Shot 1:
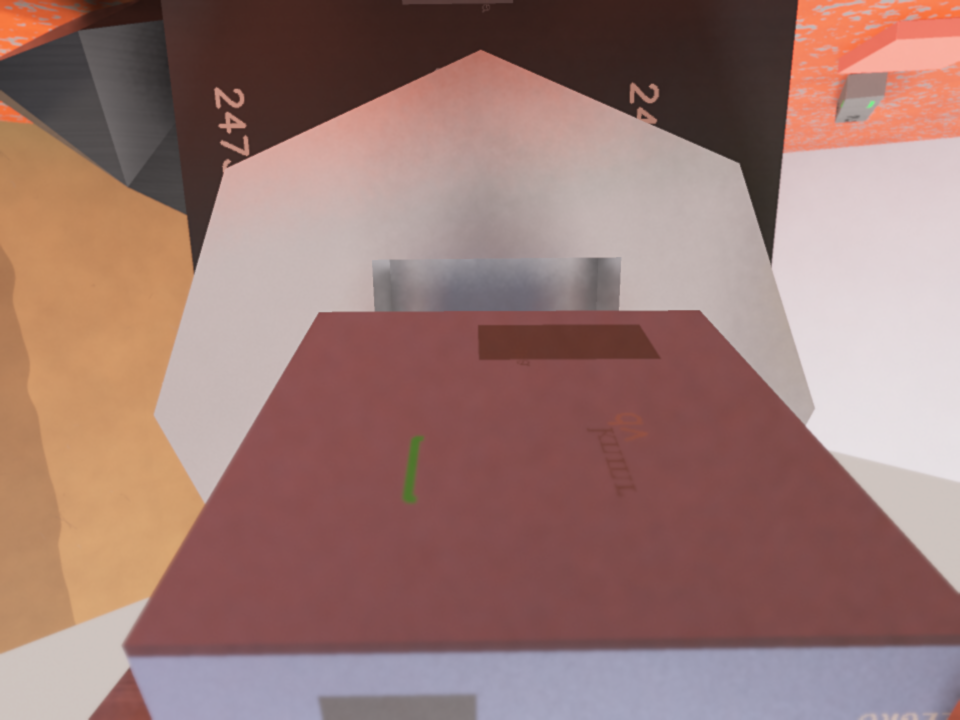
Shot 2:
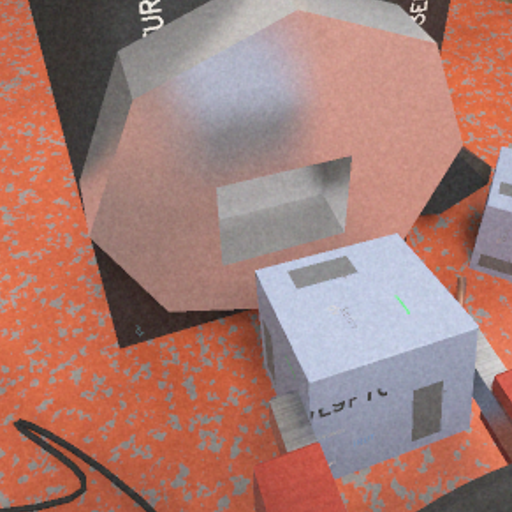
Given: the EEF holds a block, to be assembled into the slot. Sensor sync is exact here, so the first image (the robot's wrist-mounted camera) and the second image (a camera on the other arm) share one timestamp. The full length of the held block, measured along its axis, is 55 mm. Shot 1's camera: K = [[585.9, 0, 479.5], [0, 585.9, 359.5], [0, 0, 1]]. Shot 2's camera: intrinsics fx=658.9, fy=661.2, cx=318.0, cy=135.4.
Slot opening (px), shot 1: (496, 357)
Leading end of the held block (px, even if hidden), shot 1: (506, 435)
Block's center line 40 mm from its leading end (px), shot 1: (528, 658)
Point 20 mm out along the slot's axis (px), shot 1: (499, 377)
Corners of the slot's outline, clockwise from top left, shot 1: (371, 259), (621, 257), (613, 447), (381, 449)
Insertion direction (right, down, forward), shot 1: [0.00, -0.23, 0.97]
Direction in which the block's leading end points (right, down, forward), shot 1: [-0.02, -0.46, 0.89]
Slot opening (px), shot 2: (285, 212)
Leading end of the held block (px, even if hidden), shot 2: (330, 298)
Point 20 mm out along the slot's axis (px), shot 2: (302, 245)
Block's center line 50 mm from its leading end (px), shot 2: (389, 395)
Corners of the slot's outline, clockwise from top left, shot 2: (216, 187), (352, 155), (344, 232), (222, 266)
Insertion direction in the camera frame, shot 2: [-0.37, -0.60, 0.71]
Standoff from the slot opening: 49.8 mm
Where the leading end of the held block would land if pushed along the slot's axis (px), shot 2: (285, 209)
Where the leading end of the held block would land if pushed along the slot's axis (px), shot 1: (497, 364)

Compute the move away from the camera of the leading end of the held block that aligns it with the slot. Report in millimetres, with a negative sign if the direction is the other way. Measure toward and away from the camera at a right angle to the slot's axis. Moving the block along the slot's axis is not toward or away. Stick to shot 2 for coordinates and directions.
1.8

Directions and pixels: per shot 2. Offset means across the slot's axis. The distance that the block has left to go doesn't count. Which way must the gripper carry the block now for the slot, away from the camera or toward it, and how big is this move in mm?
Away from the camera, 1.8 mm.

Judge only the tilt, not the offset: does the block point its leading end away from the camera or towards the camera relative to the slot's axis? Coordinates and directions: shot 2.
Away

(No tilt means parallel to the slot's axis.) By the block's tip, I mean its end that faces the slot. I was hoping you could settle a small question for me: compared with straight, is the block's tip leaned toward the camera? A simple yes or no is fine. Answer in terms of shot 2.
No

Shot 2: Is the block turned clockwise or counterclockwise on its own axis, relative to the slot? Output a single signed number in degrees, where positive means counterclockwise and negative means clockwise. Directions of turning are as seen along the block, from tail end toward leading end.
-0.6

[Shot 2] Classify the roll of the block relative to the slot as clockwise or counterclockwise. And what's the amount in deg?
Clockwise, 0.6°

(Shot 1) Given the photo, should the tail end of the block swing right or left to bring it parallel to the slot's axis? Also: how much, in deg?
Left, 1.0°

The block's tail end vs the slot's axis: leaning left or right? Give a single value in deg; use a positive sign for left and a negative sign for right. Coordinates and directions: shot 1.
-1.0

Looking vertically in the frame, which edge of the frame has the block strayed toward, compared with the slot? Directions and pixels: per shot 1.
The bottom edge

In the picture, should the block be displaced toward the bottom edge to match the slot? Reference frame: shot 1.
No
